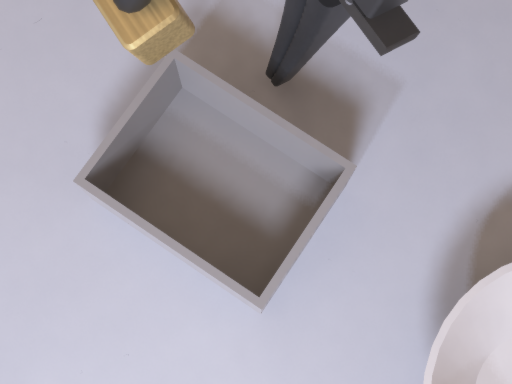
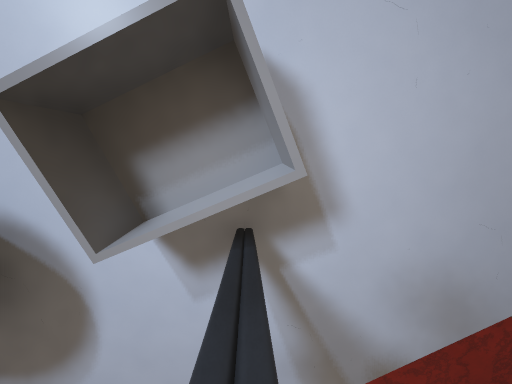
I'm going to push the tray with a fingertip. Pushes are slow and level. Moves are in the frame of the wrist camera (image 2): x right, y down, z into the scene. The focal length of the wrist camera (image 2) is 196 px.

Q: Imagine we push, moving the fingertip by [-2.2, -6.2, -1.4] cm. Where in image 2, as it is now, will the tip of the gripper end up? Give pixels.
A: [207, 133]

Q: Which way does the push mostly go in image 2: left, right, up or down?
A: up

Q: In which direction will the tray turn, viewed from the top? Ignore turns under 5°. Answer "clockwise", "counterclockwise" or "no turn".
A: counterclockwise

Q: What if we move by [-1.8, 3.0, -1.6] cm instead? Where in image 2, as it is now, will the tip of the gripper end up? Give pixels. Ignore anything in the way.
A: [213, 291]

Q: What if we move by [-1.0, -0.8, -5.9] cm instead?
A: [208, 247]

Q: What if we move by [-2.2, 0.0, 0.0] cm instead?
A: [211, 233]
